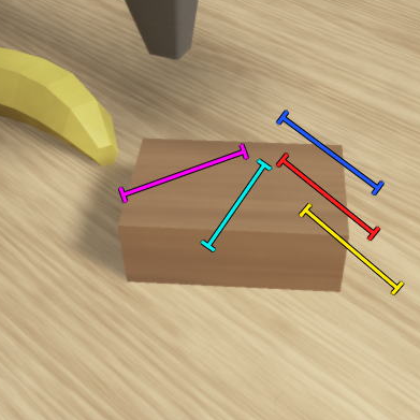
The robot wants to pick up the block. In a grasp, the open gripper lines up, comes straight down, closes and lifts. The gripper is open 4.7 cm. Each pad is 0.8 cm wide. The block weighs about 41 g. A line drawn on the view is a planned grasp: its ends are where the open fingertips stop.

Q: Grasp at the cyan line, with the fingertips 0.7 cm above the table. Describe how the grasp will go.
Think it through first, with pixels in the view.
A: Open fingertips: [208, 246] and [264, 164]
Way in: a finger hits the block at [196, 206].
Answer: A finger hits the block on the way in.
